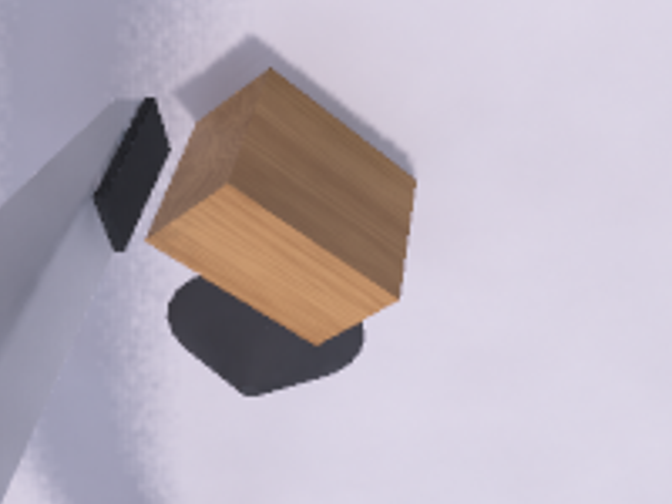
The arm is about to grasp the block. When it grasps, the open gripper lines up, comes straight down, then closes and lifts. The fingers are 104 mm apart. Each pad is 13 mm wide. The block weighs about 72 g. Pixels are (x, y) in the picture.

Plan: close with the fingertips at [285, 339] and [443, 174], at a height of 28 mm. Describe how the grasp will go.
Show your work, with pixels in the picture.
Way in: clear.
The fingers overlap it by 20 mm from their tips.
Width at the pads: 39 mm
Once gripped, the pads press on it about 10° from head-on.
Weight: about 72 g
Center of mass: [293, 207], 29 mm horizontally from the middle of where it's gripped
The pads can hold that.
Answer: It's held firmly, and lifts cleanly.
